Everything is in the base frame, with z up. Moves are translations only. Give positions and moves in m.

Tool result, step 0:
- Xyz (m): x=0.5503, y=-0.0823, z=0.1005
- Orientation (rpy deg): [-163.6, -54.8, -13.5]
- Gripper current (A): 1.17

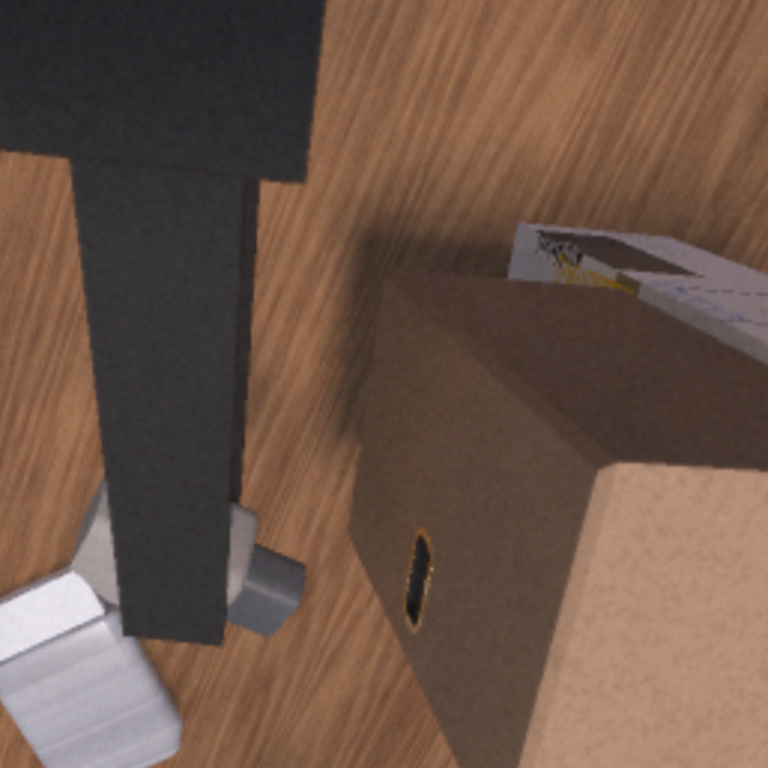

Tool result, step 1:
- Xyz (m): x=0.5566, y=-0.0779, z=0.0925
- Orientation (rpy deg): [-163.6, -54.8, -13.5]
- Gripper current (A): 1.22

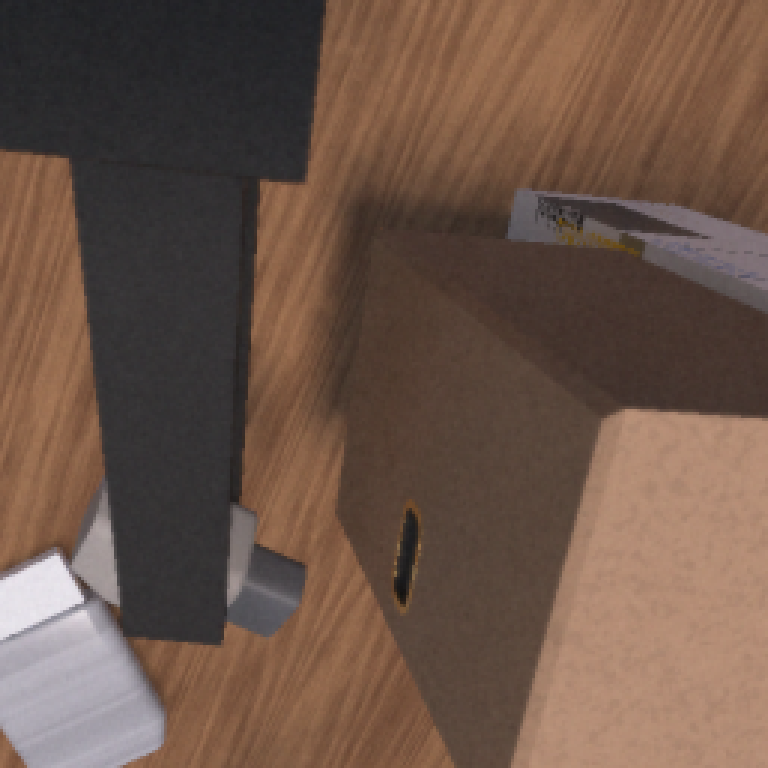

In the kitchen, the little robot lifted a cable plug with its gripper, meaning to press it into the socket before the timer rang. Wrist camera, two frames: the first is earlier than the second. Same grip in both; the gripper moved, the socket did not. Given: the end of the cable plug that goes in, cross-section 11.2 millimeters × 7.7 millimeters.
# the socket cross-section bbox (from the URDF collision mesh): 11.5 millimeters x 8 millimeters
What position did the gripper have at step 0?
x=0.5503, y=-0.0823, z=0.1005
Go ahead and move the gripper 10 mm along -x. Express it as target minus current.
x=-0.0100, y=0.0000, z=0.0000
